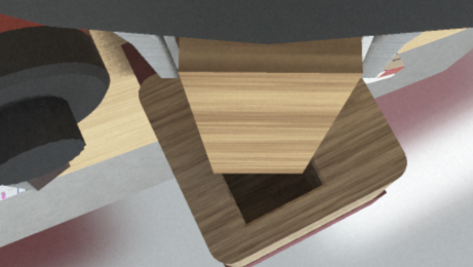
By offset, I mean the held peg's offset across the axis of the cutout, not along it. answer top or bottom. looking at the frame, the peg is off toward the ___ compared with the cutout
top
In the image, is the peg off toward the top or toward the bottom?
Top
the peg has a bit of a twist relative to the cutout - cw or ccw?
cw
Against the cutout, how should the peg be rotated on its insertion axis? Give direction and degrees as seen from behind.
Anticlockwise 27°
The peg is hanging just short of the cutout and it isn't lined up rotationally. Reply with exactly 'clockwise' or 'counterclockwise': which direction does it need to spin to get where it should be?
counterclockwise
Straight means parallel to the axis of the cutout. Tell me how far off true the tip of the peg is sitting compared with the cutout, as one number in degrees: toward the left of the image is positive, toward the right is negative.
2°
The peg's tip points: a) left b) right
a
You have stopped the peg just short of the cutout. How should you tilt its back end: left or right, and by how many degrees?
Left, 2°
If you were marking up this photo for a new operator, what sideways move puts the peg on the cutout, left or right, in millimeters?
Right, 2.4 mm
